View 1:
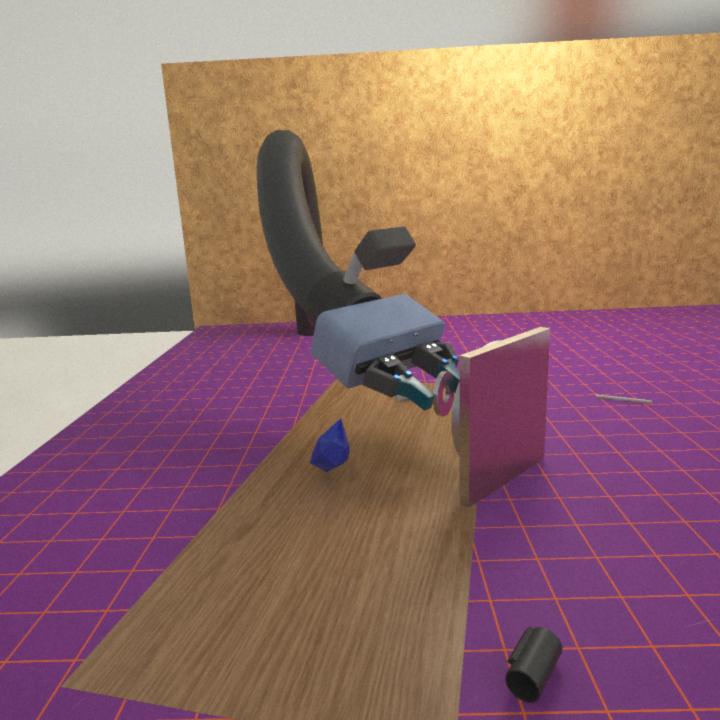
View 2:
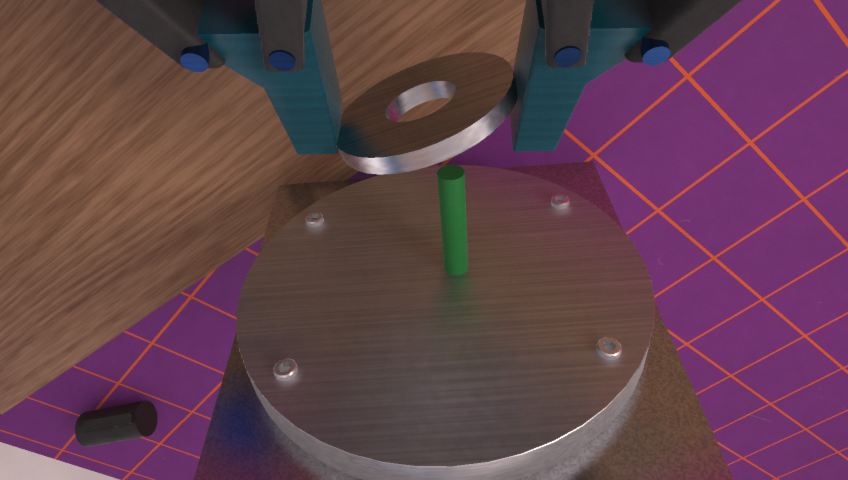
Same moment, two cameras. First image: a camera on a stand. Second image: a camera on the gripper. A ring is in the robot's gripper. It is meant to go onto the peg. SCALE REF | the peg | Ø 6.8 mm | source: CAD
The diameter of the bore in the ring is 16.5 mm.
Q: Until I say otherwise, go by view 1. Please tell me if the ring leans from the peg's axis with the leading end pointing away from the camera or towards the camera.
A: Away
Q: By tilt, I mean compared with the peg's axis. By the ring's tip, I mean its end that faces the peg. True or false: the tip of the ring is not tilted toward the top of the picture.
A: False
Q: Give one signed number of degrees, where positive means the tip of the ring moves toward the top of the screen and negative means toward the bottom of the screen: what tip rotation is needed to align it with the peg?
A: -8
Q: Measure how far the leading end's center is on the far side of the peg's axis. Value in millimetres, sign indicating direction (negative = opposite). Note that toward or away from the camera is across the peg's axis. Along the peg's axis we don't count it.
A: -5.2
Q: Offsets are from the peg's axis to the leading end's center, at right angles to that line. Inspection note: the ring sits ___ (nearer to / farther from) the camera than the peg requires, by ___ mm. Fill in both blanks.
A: Nearer to, 5.2 mm
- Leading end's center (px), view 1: (446, 394)
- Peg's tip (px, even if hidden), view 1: (464, 398)
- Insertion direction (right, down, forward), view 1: [0.69, 0.17, -0.71]
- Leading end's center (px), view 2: (427, 117)
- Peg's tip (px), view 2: (450, 172)
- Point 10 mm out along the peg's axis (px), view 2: (448, 136)
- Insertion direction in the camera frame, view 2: [0.08, 0.76, 0.64]
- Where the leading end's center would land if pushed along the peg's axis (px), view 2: (431, 178)
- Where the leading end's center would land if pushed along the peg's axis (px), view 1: (461, 397)
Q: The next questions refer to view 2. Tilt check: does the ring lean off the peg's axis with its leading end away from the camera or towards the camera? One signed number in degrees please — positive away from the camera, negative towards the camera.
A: -1
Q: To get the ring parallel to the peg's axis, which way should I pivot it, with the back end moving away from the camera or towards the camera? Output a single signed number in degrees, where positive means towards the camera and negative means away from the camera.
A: +1
